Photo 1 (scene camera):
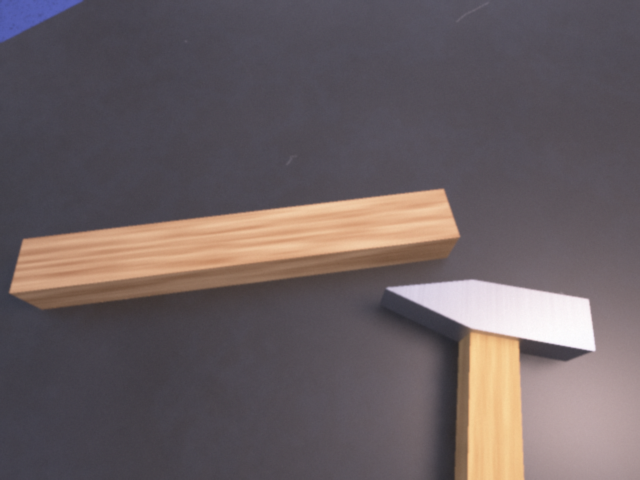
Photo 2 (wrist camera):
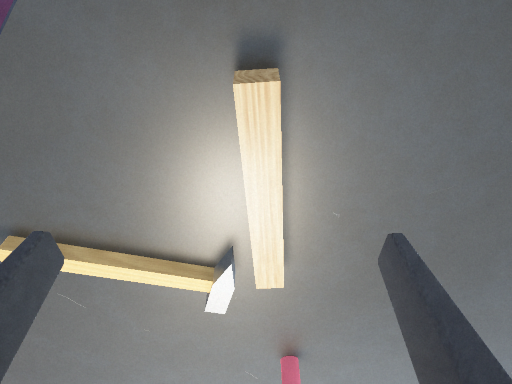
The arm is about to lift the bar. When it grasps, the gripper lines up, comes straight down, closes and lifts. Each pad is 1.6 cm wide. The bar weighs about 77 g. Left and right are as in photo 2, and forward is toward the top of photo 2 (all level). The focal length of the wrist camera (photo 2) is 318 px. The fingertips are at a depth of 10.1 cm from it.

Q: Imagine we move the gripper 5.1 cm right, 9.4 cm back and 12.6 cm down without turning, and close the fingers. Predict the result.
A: It's held firmly, and lifts cleanly.
